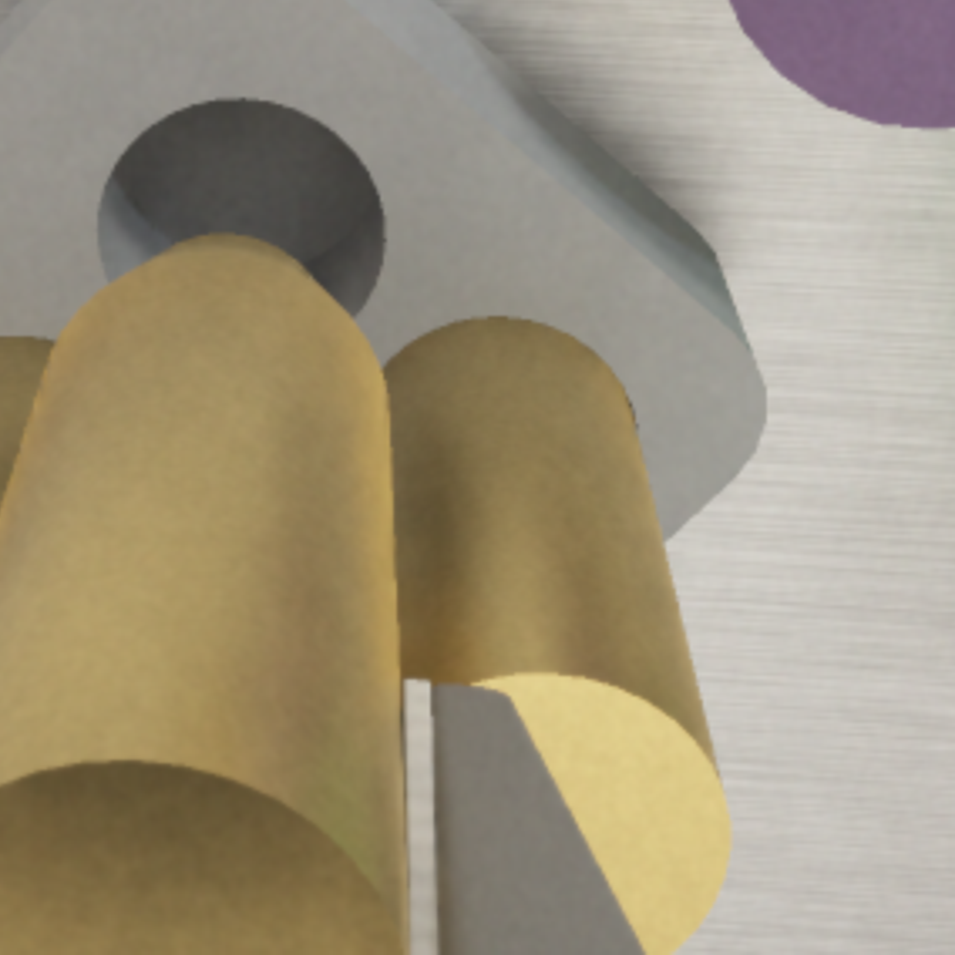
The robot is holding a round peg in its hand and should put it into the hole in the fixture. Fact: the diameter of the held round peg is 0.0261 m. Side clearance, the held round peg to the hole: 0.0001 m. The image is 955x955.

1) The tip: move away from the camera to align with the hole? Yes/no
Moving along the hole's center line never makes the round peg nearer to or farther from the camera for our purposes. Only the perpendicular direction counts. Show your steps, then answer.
Tip at (225, 331), hole at (240, 234)
Gap along the axis ≈ 22.0 mm
Pushed straight in, it lands at (241, 224)
Its miss has a component of 10.2 px toward the camera
Scale that way ≈ 10.2 px/mm
Offset = 10.2 / 10.2 = 1.0 mm
Final answer: Yes
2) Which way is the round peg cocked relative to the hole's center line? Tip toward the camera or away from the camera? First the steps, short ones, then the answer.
Tip at (225, 331)
50 mm back along its center line: (177, 682)
If it were straight, that would be at (170, 705)
The difference has a component of 23.0 px toward the camera
At about 14.75 px/mm, that's 23.0 / 14.75 = 1.6 mm
Its tail end leans asin(1.6 / 50) = 2° that way, so its tip points away from the camera
Final answer: Away
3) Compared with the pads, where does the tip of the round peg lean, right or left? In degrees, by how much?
Left, 1 degree
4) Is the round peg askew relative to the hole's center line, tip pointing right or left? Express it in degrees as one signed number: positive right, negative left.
0
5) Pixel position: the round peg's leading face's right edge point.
(328, 346)
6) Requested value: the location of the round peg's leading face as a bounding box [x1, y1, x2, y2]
[121, 234, 329, 426]
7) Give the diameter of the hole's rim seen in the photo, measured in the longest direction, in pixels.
289 px
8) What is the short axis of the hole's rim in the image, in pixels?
266 px
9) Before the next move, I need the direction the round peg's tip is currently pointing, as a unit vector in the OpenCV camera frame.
[0.04, -0.24, 0.97]
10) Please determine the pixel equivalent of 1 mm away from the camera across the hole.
10.2
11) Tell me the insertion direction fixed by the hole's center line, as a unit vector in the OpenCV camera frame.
[0.05, -0.27, 0.96]
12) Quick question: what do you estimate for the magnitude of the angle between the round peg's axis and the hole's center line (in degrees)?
2 degrees
